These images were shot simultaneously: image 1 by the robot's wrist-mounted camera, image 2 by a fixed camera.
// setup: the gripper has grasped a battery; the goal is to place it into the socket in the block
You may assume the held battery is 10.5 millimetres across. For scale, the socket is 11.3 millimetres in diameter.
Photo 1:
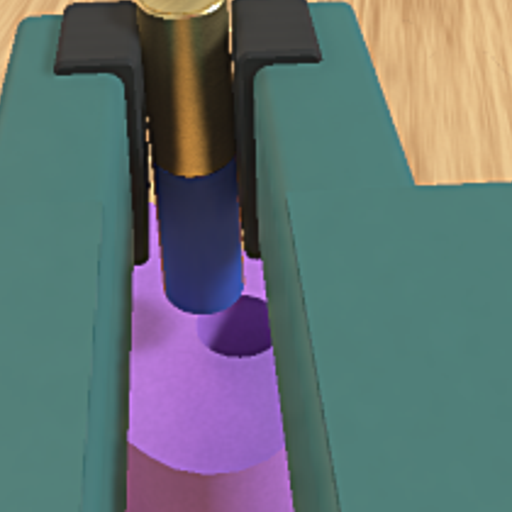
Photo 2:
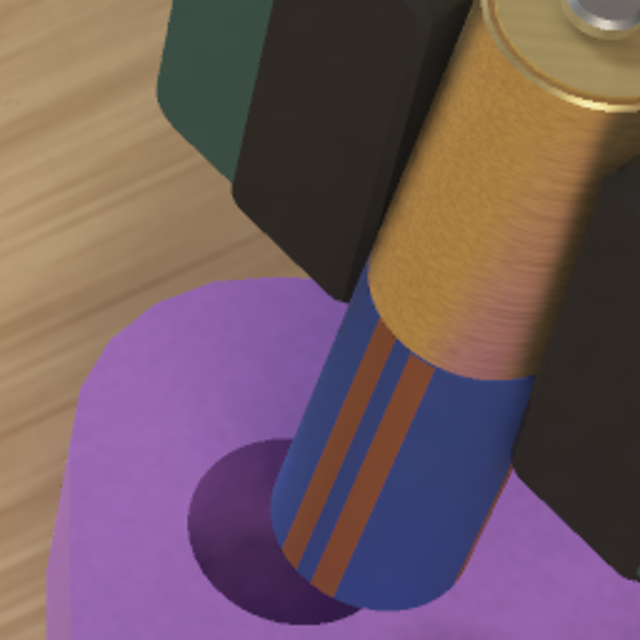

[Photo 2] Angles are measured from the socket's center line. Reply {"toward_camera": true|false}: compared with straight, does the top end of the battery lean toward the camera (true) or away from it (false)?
{"toward_camera": false}

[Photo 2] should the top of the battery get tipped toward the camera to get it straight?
yes

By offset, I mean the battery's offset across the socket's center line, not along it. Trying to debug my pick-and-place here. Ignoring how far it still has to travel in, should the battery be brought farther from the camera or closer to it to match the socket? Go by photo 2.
Farther

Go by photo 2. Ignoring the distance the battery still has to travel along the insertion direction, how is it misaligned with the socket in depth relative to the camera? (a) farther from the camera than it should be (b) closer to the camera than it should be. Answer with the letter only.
b

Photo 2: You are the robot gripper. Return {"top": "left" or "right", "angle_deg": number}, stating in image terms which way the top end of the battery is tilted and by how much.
{"top": "right", "angle_deg": 4}

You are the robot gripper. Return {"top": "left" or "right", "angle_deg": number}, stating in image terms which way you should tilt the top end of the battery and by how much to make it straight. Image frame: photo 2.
{"top": "left", "angle_deg": 4}

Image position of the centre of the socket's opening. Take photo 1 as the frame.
[239, 325]

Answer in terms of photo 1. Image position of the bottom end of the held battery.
[203, 284]

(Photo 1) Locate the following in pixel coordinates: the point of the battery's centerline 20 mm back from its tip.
[194, 159]

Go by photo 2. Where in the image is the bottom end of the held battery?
[369, 526]

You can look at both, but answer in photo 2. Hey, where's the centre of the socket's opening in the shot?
[293, 531]

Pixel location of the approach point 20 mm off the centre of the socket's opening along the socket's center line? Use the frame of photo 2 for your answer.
[346, 336]

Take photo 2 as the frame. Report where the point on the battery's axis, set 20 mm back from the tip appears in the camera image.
[465, 311]

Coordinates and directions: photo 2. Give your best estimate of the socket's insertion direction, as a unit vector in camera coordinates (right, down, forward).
[0.01, 0.59, 0.81]

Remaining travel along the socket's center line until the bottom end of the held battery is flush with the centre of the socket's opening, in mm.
7 mm

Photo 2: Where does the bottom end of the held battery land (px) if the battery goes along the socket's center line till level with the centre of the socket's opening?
[351, 587]

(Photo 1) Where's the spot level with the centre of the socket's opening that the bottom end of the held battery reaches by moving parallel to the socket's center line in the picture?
[205, 327]

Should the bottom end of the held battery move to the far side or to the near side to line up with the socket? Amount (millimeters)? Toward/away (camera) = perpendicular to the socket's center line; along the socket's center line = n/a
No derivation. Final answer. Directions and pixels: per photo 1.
0 mm

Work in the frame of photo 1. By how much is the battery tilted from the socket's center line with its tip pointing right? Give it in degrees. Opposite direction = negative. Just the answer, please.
1
